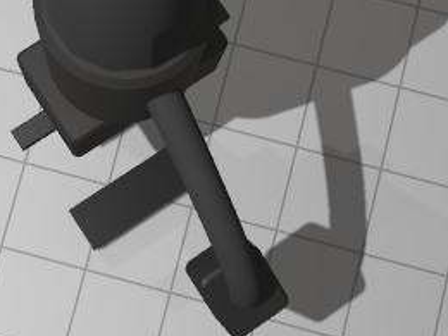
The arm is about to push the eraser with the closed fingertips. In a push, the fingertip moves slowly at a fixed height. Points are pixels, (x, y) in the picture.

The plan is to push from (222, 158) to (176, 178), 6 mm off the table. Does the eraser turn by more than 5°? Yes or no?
No
